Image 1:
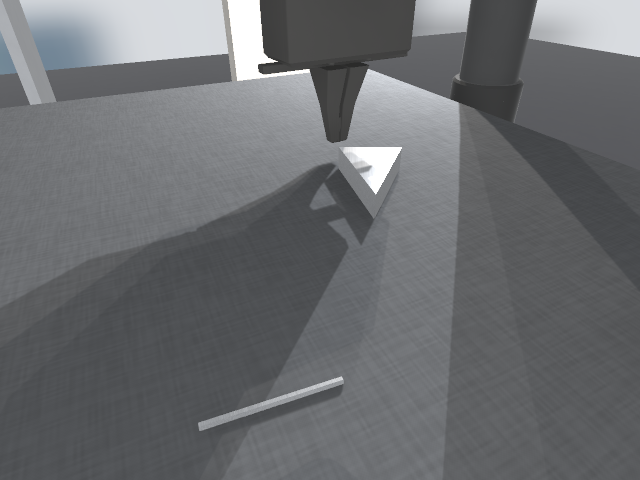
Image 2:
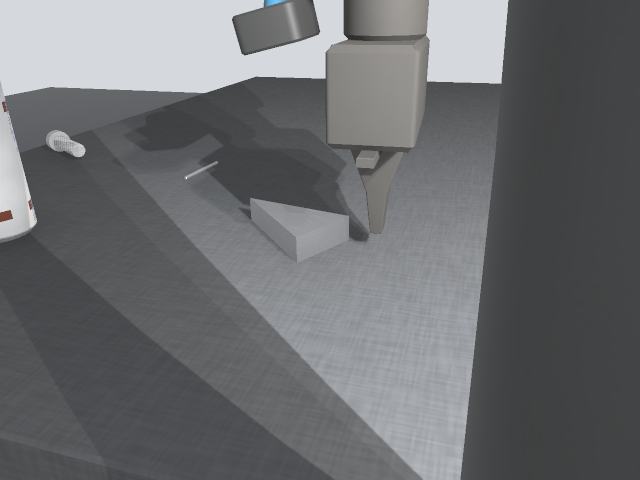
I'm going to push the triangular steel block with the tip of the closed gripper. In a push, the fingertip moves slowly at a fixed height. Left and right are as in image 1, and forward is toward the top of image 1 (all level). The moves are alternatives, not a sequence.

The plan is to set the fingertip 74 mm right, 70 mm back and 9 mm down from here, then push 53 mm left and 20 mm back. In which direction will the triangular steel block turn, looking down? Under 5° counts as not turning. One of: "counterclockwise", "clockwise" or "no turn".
clockwise

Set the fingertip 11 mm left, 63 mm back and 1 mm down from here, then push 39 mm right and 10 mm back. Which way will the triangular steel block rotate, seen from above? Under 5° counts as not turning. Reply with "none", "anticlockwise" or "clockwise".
anticlockwise

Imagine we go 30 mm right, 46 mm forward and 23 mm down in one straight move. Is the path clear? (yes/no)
no
